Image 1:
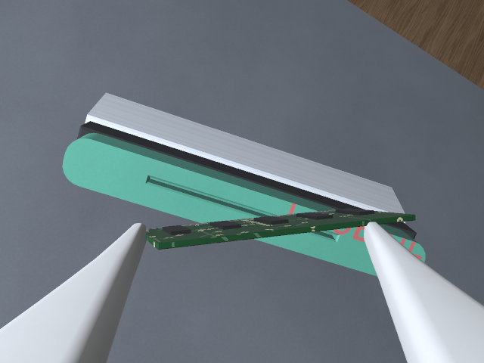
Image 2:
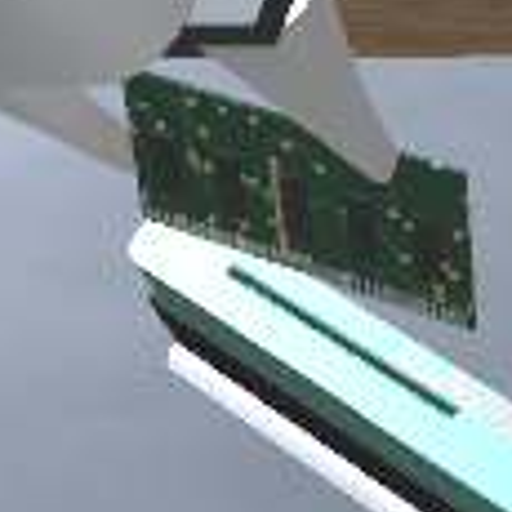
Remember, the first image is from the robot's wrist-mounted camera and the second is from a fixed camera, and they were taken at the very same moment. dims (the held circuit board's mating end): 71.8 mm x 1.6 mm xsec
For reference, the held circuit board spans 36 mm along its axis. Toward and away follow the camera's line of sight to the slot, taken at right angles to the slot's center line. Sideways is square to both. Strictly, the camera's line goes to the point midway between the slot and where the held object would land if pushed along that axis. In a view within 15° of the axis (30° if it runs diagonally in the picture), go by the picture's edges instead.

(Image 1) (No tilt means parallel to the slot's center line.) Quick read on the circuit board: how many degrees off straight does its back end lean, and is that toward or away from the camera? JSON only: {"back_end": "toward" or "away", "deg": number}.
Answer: {"back_end": "toward", "deg": 9}
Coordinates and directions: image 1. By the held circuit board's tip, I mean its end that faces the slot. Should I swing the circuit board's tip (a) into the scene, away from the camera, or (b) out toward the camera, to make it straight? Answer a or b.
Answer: b
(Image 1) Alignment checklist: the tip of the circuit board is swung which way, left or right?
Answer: left
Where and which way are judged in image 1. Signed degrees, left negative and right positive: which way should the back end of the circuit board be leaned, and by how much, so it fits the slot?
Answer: -18°
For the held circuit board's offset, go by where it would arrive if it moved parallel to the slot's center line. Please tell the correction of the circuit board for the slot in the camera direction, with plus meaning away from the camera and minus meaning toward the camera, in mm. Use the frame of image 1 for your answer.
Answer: +1.4 mm
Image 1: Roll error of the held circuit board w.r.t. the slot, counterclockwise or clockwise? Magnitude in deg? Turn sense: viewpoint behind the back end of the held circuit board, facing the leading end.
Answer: counterclockwise, 20 deg
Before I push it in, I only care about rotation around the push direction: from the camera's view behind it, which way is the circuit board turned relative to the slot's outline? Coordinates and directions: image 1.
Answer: Counterclockwise
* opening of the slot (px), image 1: [245, 209]
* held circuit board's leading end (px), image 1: [251, 220]
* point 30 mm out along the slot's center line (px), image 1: [252, 238]
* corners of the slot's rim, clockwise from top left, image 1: [152, 178], [335, 234], [333, 239], [150, 183]
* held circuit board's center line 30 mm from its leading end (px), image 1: [288, 228]
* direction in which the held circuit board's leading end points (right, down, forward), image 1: [-0.32, 0.01, 0.95]
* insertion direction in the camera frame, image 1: [-0.07, -0.23, 0.97]
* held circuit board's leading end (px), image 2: [305, 271]
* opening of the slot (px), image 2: [337, 338]
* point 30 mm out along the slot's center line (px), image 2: [270, 232]
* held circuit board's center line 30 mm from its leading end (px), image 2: [291, 145]
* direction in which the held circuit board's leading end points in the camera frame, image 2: [0.08, 0.79, 0.61]
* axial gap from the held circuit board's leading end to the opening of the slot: 17.4 mm
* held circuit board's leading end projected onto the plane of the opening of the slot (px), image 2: [343, 332]
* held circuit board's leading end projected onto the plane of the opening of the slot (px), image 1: [247, 205]
